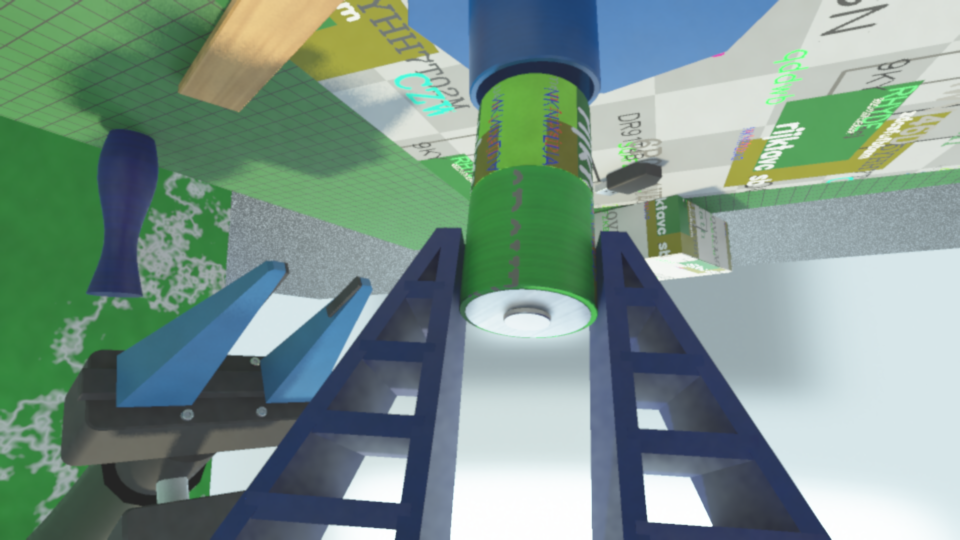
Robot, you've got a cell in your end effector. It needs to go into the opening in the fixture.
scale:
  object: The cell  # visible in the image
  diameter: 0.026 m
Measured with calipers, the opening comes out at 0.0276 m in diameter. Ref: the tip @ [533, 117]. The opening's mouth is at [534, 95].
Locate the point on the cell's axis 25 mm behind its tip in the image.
[530, 206]
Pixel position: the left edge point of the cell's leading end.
[478, 119]
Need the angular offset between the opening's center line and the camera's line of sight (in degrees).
61°
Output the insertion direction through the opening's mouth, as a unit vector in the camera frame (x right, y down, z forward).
[-0.01, -0.99, 0.16]
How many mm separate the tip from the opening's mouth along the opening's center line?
5.3 mm
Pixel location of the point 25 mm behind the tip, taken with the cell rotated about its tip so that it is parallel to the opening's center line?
[536, 221]
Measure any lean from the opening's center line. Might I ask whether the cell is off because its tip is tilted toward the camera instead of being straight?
No
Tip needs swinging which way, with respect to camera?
Toward the camera.
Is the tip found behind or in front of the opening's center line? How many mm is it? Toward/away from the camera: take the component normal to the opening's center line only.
behind, 0.3 mm
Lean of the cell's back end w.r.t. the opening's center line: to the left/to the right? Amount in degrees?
left, 3°
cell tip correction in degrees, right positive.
-3
